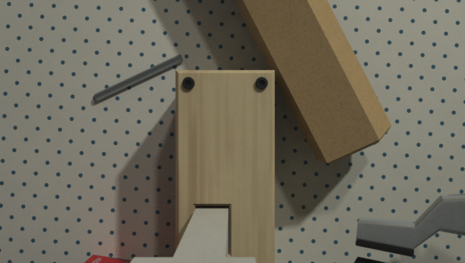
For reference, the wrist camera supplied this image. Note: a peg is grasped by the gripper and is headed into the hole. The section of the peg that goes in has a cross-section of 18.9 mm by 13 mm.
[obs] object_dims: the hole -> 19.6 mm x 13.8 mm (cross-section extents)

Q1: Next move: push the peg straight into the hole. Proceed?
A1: Yes. It's lined up and straight, so slide it straight in.
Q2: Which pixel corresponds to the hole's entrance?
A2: (212, 230)
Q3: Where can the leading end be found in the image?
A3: (212, 232)
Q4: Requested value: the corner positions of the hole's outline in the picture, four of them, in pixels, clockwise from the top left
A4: (194, 206), (229, 206), (229, 254), (194, 254)
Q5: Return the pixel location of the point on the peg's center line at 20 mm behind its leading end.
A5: (209, 246)
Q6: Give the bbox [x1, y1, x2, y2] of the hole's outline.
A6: [194, 206, 229, 254]
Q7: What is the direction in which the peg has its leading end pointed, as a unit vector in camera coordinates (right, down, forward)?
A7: [0.00, -0.01, 1.00]
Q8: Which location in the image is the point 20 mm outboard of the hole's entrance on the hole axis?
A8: (209, 244)
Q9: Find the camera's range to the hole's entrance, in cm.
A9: 17.2 cm
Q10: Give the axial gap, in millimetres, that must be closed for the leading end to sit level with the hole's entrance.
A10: Can't tell exactly when looking along the axis: roughly 0 to 15 mm. A look from the side would settle it.
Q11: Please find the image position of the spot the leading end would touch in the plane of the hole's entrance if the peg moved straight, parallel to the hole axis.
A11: (212, 231)
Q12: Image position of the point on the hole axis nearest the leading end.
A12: (211, 231)
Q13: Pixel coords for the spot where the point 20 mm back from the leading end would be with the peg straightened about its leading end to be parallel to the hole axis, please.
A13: (209, 246)
